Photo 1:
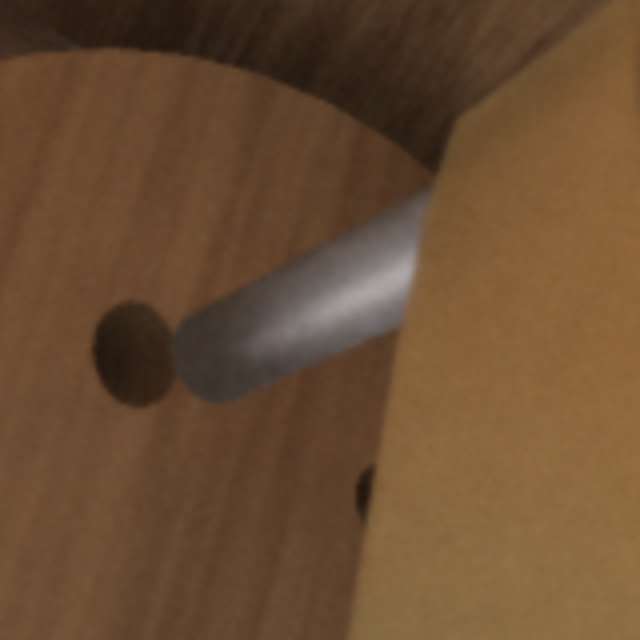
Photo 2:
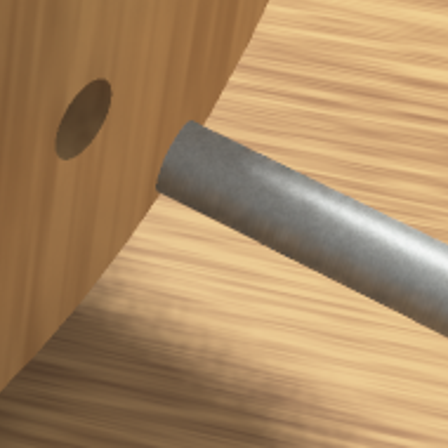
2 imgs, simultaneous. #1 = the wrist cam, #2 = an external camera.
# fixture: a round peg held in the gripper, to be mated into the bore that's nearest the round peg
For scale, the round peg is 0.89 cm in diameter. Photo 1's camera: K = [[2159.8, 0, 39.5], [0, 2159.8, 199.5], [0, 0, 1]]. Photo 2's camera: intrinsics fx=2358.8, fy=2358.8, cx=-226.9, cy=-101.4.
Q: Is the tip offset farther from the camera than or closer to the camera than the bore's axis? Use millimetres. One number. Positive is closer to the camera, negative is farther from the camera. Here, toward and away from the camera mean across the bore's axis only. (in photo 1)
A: 1.2
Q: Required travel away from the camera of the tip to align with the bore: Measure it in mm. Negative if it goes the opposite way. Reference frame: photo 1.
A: 1.2
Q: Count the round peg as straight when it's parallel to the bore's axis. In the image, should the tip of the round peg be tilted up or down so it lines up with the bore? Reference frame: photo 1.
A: up
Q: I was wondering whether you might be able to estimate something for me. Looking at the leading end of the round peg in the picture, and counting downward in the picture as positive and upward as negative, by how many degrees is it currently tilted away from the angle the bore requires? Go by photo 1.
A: +9°
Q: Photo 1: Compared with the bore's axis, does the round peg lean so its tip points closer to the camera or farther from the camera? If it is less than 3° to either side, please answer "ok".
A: farther
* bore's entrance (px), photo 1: (135, 354)
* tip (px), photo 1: (211, 357)
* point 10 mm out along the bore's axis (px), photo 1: (201, 341)
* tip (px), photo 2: (175, 156)
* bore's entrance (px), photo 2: (83, 119)
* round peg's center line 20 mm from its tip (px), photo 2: (340, 238)
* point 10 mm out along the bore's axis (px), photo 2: (154, 160)
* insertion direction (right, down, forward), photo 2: [-0.72, -0.40, 0.56]
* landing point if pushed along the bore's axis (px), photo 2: (86, 105)
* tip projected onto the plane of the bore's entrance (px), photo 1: (129, 372)
